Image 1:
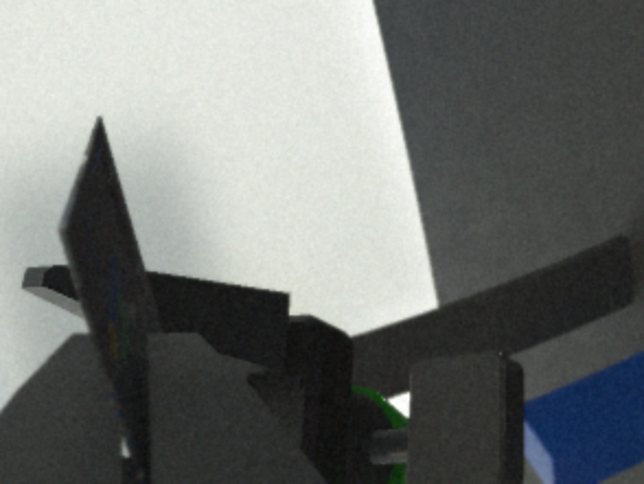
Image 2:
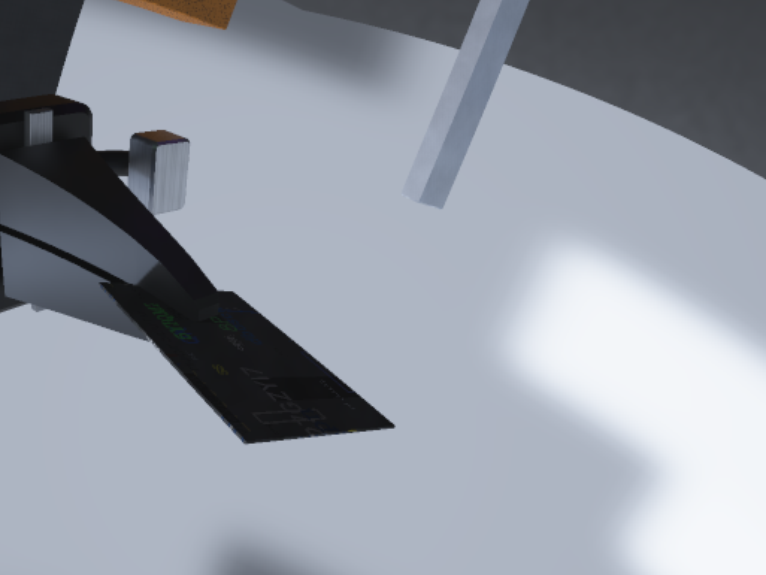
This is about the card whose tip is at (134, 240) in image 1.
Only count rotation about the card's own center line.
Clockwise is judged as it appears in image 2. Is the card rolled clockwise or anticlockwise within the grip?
clockwise
